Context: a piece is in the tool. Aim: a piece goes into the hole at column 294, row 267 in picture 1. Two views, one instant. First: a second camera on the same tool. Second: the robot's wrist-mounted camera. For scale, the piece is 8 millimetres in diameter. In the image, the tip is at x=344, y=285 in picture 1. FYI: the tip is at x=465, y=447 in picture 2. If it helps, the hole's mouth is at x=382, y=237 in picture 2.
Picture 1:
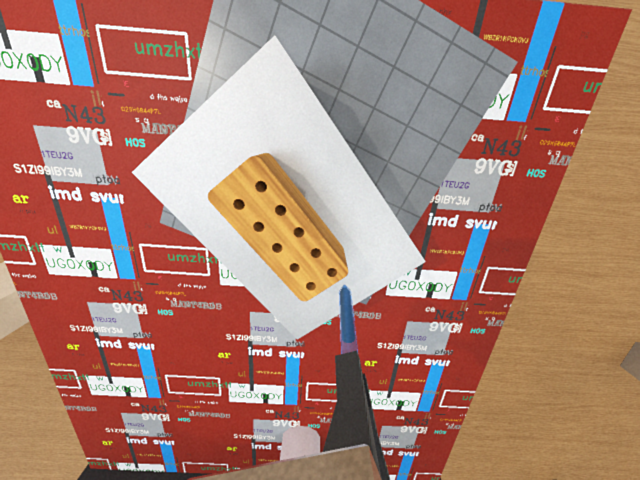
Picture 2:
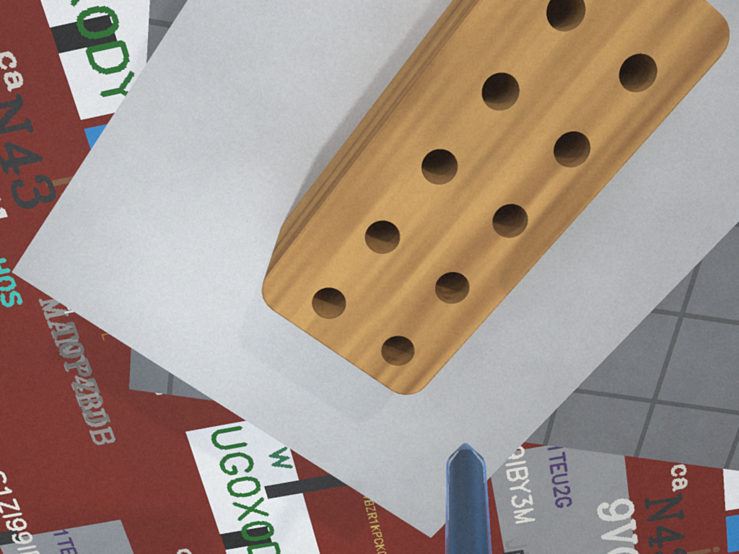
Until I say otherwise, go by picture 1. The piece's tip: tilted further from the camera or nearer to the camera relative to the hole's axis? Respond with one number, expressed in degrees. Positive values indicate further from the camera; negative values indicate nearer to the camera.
-5
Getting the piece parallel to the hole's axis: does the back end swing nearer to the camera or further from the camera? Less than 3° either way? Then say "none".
nearer
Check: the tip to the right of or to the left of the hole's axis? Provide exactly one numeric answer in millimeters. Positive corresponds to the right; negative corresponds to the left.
+37
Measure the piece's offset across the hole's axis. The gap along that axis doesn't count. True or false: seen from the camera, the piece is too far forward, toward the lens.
True
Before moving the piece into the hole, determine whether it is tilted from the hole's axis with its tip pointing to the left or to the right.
right
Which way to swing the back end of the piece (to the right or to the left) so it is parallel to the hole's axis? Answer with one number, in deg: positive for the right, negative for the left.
+2
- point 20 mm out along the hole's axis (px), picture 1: x=292, y=280
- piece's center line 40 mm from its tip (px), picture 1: x=348, y=332
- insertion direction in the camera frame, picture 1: [0.00, -0.37, 0.93]
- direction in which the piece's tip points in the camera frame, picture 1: [0.04, -0.45, 0.89]
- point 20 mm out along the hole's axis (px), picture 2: x=383, y=266
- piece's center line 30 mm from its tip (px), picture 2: x=468, y=539
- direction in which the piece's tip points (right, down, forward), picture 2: [0.09, -0.35, 0.93]
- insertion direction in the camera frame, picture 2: [0.00, -0.37, 0.93]
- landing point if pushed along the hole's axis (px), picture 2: x=448, y=360
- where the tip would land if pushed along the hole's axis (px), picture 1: x=340, y=259
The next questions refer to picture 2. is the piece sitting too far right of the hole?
yes
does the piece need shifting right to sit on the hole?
no
